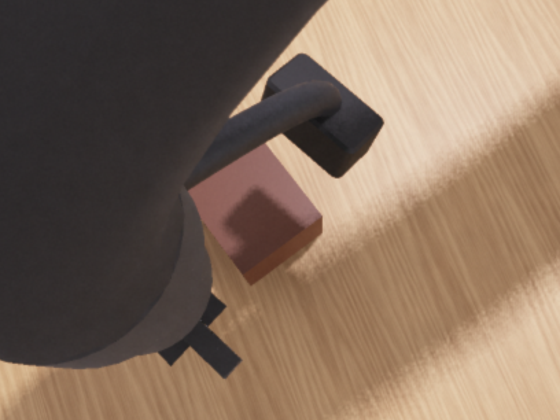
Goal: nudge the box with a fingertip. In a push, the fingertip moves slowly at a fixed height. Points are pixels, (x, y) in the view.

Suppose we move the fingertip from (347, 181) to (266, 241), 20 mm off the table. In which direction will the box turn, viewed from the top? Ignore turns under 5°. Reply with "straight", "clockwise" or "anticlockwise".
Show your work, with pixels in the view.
In the view, it goes mostly left.
The center of mass is at (253, 210).
The push's line passes below the center of mass.
Pushing left, below the center of mass, turns it clockwise.
Answer: clockwise
